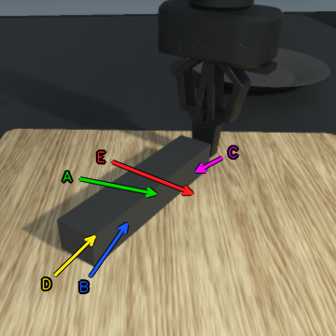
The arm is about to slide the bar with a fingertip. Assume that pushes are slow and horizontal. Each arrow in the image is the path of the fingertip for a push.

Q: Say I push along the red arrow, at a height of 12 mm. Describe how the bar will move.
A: It slides, and turns clockwise by about 40° (seen from above).
